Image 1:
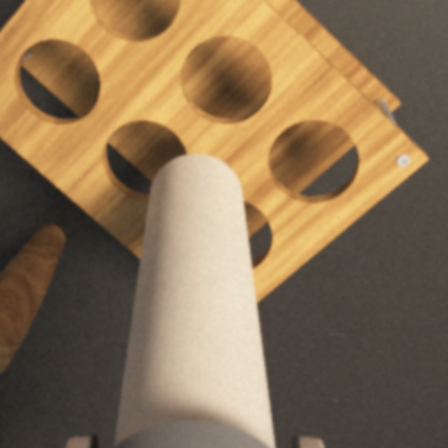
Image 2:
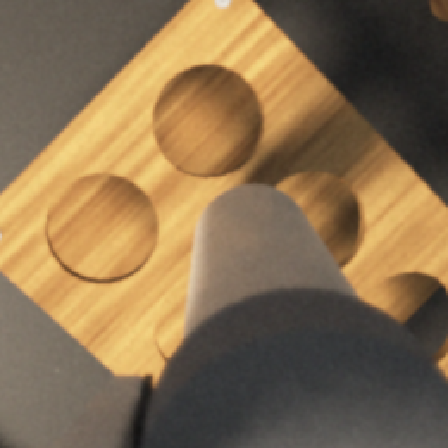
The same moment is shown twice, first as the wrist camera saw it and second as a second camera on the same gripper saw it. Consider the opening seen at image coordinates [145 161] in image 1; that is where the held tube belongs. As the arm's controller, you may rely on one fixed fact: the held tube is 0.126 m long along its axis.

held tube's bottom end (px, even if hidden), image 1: (196, 195)
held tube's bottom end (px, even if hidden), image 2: (252, 241)
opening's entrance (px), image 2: (312, 225)
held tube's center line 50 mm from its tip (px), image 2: (265, 294)
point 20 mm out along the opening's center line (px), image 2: (330, 240)
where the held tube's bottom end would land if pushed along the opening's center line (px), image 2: (239, 223)
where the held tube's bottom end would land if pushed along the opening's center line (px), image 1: (203, 164)
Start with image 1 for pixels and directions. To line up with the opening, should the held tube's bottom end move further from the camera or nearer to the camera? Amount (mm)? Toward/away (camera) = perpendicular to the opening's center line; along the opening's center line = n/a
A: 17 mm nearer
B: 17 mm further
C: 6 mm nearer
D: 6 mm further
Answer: D
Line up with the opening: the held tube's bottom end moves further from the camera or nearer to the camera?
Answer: further
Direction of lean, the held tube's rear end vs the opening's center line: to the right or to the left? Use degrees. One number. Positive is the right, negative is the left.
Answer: 6
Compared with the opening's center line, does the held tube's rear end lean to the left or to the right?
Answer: right
